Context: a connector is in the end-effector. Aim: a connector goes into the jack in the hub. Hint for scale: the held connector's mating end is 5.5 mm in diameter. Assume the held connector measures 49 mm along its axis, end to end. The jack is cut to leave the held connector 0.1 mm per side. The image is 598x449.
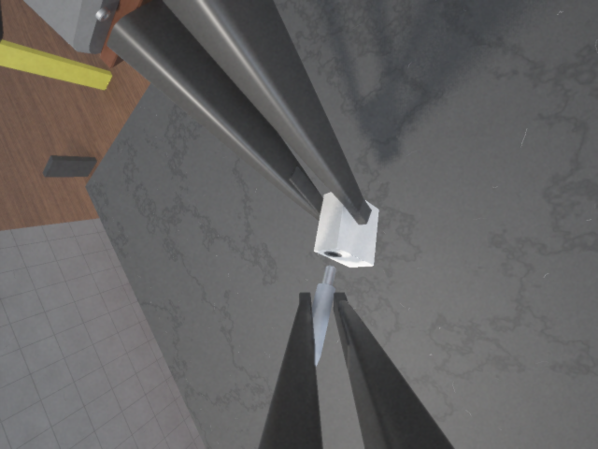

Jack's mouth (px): (332,254)
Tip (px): (331,267)
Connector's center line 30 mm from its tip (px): (317,326)
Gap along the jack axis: 6.3 mm
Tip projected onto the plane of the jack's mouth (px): (333,255)

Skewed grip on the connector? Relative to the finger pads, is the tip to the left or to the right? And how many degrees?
Right, 16.0°

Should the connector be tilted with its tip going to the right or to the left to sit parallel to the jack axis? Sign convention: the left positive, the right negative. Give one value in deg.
4.5

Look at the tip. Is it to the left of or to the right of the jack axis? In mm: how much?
Right, 0.1 mm

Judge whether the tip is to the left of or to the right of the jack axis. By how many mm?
Right, 0.1 mm
